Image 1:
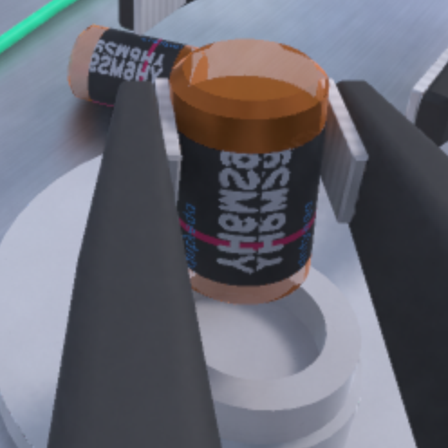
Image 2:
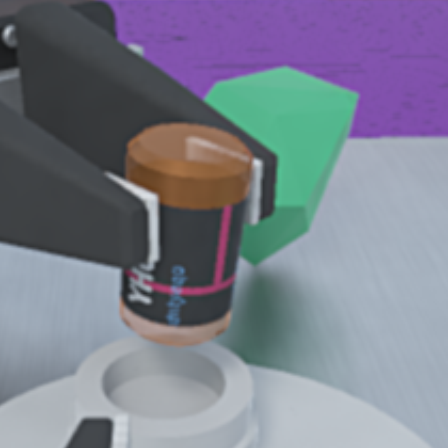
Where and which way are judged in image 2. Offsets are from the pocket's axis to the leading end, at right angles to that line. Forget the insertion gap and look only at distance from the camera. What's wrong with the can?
Too far from the camera.

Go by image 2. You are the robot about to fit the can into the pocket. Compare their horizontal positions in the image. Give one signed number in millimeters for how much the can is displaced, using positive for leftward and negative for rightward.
-2.2 mm

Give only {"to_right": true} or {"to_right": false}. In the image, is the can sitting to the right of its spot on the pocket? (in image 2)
{"to_right": true}

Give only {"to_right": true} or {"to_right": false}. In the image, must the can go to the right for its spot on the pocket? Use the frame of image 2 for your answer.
{"to_right": false}

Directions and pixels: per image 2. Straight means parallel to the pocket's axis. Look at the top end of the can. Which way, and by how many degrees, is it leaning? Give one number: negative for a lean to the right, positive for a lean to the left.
-4°
